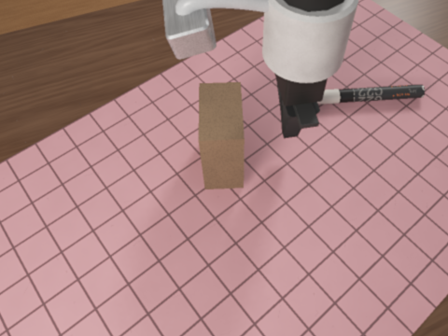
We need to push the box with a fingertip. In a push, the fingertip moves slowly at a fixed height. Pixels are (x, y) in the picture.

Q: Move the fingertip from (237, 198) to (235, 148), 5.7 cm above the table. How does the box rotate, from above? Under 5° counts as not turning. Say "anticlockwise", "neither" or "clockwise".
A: anticlockwise
